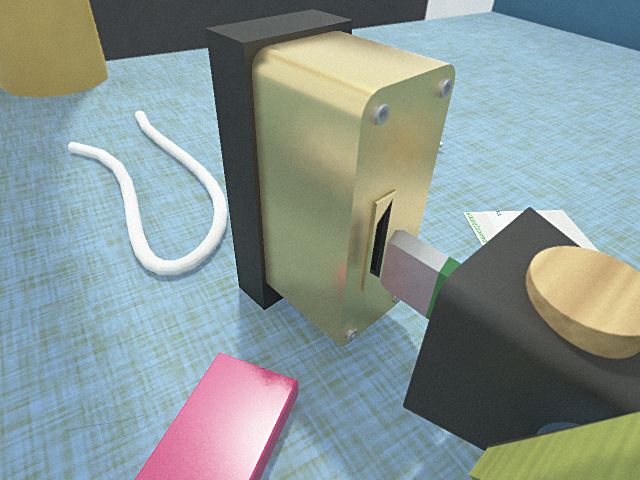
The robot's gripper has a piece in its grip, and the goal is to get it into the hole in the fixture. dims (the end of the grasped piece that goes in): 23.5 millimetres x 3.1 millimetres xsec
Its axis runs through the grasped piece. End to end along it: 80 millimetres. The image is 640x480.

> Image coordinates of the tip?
[386, 261]

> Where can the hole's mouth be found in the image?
[379, 245]

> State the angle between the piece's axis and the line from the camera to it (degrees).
66.4

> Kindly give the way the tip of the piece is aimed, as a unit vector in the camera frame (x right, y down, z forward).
[-0.69, -0.48, 0.54]

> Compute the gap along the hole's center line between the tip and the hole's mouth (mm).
4

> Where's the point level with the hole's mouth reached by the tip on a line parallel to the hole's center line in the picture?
[375, 253]

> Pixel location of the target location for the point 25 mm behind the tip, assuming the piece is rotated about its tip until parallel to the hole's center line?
[465, 312]

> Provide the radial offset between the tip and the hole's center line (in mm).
3
